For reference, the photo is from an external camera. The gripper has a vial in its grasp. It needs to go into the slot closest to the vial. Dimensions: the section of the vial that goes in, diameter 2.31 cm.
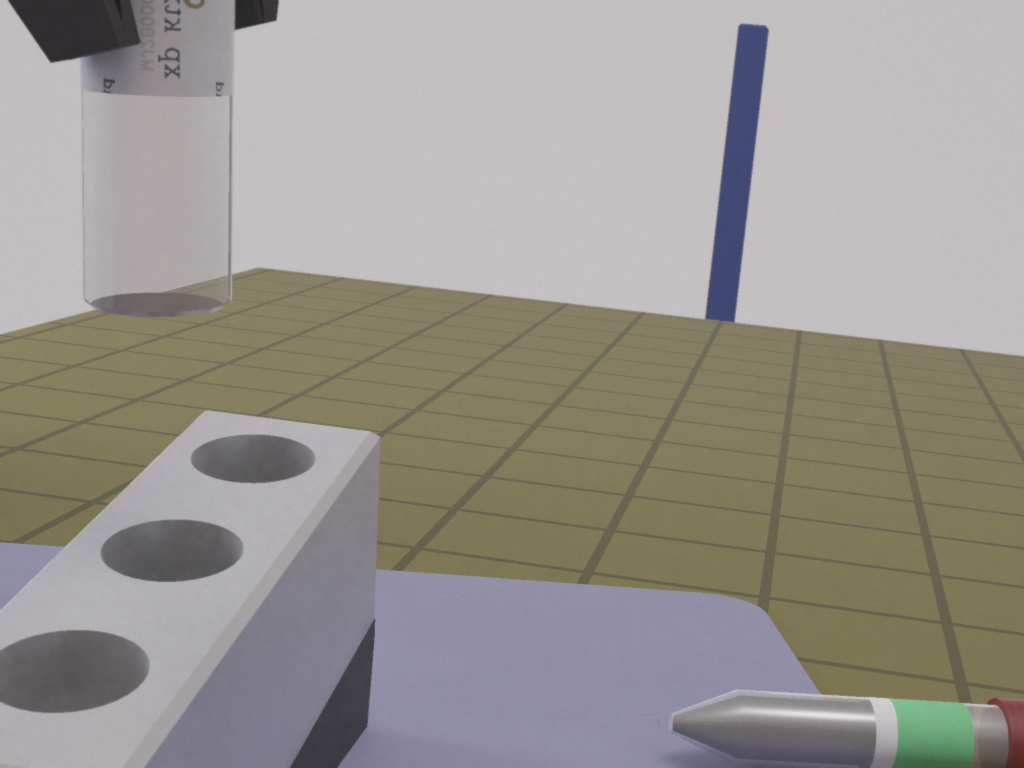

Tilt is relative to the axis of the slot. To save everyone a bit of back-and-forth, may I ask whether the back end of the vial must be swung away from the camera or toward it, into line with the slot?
Toward
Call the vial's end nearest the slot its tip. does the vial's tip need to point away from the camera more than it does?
yes
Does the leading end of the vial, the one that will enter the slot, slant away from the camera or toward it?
toward
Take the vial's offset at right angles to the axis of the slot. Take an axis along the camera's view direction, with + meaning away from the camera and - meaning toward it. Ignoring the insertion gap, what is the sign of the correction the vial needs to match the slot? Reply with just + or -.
+
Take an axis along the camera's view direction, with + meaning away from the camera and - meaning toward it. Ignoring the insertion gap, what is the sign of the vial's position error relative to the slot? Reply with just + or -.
-
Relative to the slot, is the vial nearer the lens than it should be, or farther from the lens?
Nearer
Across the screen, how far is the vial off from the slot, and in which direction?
1.8 mm to the left
